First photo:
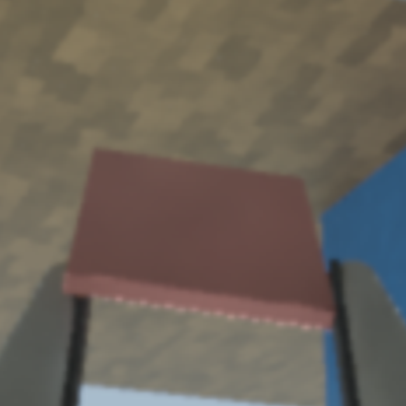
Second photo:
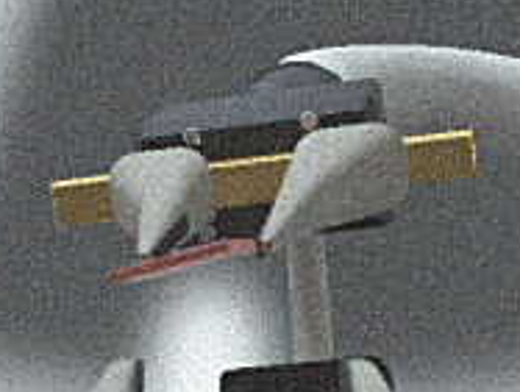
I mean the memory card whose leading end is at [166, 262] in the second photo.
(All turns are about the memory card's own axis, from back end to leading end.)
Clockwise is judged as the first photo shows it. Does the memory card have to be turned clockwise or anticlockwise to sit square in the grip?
anticlockwise
